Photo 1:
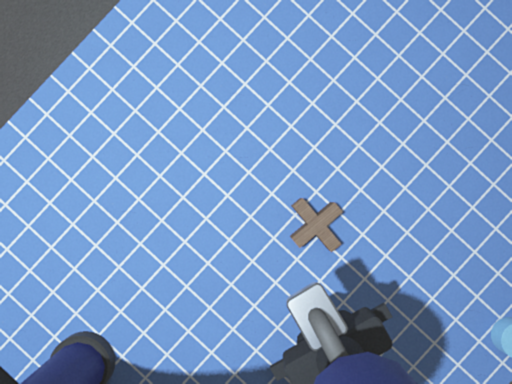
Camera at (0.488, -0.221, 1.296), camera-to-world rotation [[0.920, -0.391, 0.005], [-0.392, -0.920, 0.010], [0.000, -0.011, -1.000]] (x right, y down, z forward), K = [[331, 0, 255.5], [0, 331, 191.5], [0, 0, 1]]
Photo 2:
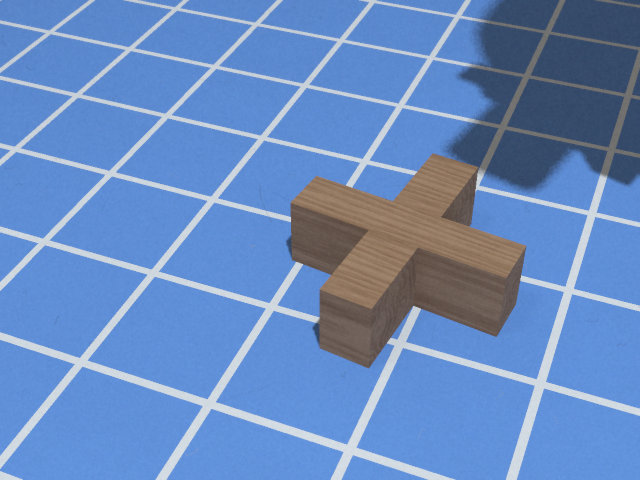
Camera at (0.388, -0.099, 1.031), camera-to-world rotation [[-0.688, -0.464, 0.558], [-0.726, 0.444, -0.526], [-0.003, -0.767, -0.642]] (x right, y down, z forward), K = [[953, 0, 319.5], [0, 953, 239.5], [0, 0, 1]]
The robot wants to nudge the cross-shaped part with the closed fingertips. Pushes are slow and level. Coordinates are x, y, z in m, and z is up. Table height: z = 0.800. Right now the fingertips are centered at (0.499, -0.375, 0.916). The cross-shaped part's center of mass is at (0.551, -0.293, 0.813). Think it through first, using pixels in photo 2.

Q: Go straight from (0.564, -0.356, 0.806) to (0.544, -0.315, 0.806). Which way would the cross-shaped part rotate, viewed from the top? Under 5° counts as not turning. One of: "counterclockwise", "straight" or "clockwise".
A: Center of mass: (403, 253)
Path: (485, 179) to (457, 249)
Looking along the push, its line passes 0.016 m left of the center of mass.
Pushing on the left turns it clockwise.
Answer: clockwise
